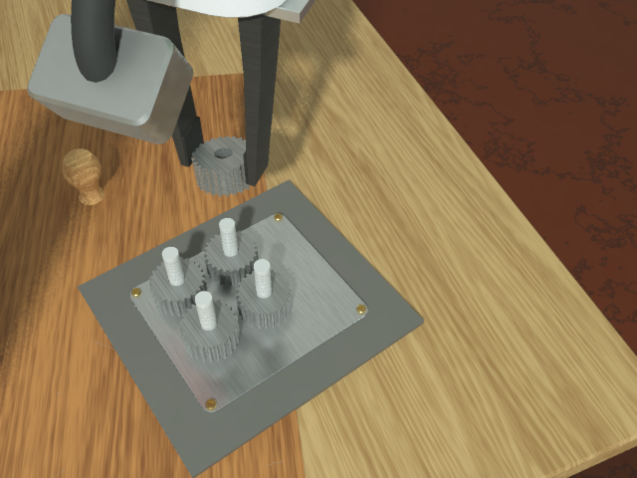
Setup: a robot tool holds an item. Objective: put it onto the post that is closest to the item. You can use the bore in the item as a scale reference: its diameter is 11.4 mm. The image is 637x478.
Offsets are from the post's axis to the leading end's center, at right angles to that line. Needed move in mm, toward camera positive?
-2.5 mm

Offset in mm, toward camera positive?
2.5 mm

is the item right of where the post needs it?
yes

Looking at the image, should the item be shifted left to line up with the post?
Yes

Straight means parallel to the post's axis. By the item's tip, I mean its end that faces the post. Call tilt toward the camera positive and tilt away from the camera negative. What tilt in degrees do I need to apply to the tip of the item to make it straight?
-10.0°
